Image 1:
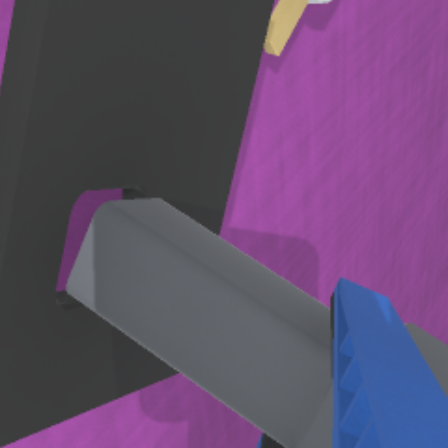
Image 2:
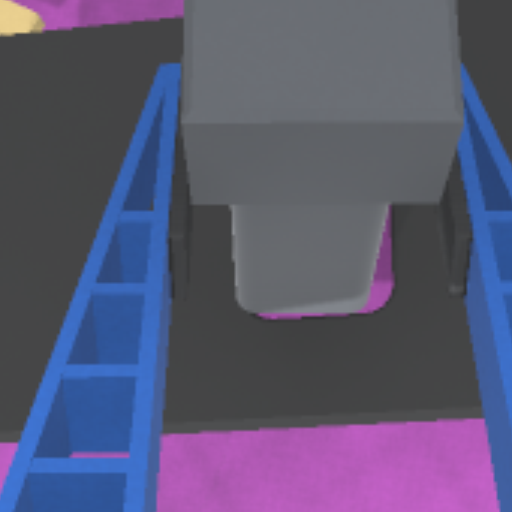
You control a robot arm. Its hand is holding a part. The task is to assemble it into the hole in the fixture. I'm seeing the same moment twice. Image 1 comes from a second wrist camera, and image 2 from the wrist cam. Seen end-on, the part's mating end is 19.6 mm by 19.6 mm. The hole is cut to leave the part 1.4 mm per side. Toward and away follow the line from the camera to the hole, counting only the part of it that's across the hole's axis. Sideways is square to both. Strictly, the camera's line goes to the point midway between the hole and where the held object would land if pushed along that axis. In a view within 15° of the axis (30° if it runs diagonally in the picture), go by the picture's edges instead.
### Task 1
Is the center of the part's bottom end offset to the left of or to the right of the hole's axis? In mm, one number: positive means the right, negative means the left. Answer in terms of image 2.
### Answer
-2.4
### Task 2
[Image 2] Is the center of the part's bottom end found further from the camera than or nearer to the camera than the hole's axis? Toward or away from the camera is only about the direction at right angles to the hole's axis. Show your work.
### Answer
Image 2: leading end at (301, 249), hole at (317, 243)
Image 1: leading end at (116, 244), hole at (105, 246)
Let g be the gap along the axis, d the offset away from image 2's camera, and s the offset to the right in image 2
s ≈ -2.4 mm
In image 2 it looks 0.2 mm out along the axis: 0.4 g + 0.92 d + 0.01 s = 0.2
In image 1 it looks 1.7 mm out along the axis: 0.83 g + 0.42 d + 0.37 s = 1.7
Solving: g = 3.8 mm, d = -1.4 mm
Answer: nearer
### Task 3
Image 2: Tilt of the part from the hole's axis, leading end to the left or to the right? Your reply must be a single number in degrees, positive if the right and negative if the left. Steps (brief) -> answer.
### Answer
Leading end at (301, 249)
50 mm back along its center line: (312, 106)
If it were straight, that would be at (228, 97)
The difference has a component of 72.1 px to the right
At about 8.49 px/mm, that's 72.1 / 8.49 = 8.5 mm
Its tail end leans asin(8.5 / 50) = 10° that way, so its leading end points to the left
Answer: -10
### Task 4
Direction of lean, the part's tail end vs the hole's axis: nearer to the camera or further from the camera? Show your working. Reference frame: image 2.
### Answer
Leading end at (301, 249)
50 mm back along its center line: (312, 106)
If it were straight, that would be at (228, 97)
The difference has a component of 40.1 px nearer to the camera
At about 7.4 px/mm, that's 40.1 / 7.4 = 5.4 mm
Its tail end leans asin(5.4 / 50) = 6° that way, so its leading end points further from the camera
Answer: nearer
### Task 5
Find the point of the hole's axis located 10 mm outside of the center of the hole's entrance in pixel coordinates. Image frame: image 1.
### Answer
(148, 262)
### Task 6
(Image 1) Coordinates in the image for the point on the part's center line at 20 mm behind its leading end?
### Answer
(197, 300)
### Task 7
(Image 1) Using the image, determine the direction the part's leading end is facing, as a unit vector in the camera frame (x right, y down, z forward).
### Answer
[-0.82, -0.51, 0.26]
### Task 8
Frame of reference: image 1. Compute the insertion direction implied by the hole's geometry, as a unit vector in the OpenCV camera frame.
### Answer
[-0.90, -0.33, 0.28]
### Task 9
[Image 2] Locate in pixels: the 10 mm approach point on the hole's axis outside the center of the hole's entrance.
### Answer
(305, 219)
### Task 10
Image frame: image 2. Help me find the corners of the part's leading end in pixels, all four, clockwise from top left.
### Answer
(236, 188), (365, 188), (369, 312), (235, 313)
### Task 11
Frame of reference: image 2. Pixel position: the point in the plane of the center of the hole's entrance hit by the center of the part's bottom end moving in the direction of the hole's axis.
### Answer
(306, 258)
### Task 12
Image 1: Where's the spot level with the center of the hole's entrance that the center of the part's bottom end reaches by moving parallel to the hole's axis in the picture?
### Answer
(99, 238)
